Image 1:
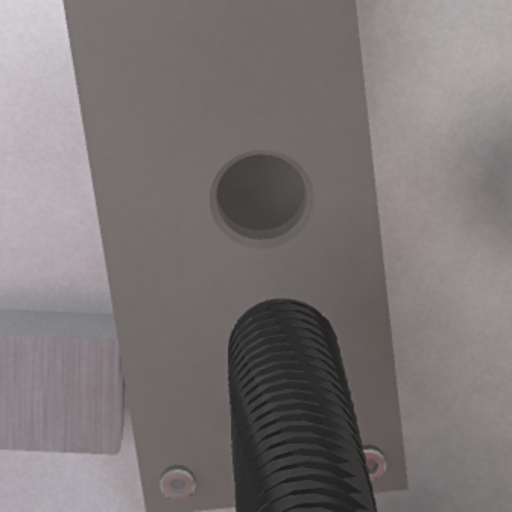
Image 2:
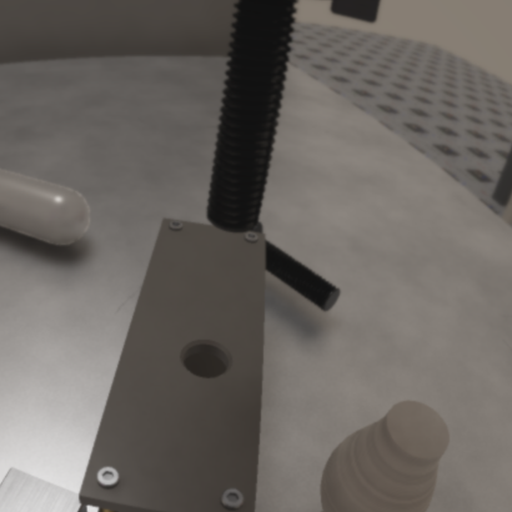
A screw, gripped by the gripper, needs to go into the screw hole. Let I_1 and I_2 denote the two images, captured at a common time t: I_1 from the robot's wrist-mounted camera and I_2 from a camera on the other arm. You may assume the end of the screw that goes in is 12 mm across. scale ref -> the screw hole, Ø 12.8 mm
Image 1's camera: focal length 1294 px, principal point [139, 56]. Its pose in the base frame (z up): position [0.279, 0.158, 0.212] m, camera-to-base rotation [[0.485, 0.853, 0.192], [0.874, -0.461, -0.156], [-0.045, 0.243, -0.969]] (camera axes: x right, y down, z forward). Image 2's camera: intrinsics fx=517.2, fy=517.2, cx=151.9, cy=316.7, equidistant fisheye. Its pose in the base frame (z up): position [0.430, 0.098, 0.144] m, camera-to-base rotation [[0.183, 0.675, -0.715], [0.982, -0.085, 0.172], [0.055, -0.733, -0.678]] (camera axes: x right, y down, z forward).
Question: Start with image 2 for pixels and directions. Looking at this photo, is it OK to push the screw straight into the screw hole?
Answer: Yes. It's lined up and straight, so slide it straight in.
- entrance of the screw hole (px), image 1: [261, 199]
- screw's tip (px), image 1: [281, 346]
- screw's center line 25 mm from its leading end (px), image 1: [301, 477]
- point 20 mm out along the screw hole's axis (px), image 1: [269, 255]
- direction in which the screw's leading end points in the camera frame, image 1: [0.04, -0.24, 0.97]
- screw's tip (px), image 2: [231, 219]
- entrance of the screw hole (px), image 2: [206, 358]
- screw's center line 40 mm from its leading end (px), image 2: [260, 40]
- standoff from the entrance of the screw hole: 44.9 mm
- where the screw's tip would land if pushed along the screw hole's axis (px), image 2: [206, 358]
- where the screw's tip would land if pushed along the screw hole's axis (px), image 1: [262, 199]
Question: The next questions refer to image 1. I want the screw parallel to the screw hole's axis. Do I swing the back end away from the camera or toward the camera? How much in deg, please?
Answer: 0°
